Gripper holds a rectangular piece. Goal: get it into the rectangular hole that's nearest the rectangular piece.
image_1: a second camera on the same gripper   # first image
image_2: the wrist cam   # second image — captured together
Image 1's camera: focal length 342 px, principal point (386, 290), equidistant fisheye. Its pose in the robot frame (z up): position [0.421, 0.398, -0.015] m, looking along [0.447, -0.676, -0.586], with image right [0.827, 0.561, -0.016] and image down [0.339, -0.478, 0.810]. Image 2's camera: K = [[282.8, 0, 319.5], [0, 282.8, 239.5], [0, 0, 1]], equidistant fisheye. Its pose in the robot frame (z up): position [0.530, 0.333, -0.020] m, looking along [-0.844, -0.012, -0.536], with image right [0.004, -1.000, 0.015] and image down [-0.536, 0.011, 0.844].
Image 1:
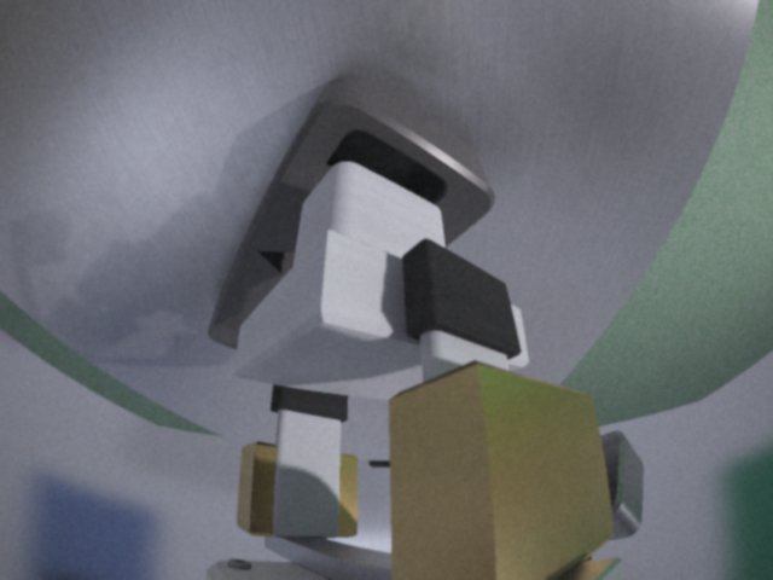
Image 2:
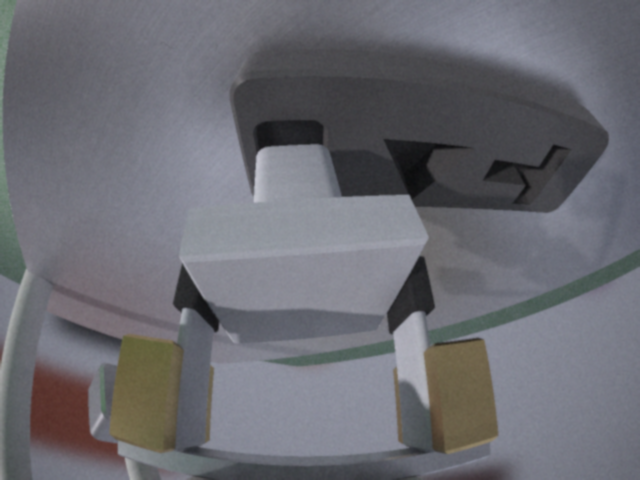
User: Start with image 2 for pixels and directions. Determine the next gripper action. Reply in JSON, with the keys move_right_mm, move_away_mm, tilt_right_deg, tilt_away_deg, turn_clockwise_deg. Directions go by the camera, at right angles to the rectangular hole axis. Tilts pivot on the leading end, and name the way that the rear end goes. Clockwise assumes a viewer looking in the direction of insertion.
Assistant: {"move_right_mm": -1.3, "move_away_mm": -1.6, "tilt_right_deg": -6, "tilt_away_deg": 7, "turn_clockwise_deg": -2}

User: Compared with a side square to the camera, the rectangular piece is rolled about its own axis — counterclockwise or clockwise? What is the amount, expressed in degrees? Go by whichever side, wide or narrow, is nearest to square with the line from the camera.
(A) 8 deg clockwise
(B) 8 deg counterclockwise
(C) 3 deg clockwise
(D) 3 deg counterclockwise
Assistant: C
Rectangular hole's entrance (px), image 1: (381, 184)
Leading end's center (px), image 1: (372, 210)
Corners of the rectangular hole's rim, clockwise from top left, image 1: (352, 126), (450, 186), (403, 231), (311, 185)
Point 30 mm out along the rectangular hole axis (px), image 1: (377, 254)
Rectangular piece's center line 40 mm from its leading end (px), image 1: (371, 343)
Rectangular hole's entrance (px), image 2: (292, 160)
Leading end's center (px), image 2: (293, 187)
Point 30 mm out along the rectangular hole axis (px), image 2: (288, 222)
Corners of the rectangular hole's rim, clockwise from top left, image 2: (254, 123), (325, 122), (323, 191), (266, 192)
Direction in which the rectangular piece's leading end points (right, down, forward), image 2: [-0.13, -0.78, 0.62]
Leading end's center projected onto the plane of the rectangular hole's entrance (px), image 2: (295, 164)
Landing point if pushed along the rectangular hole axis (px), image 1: (374, 184)
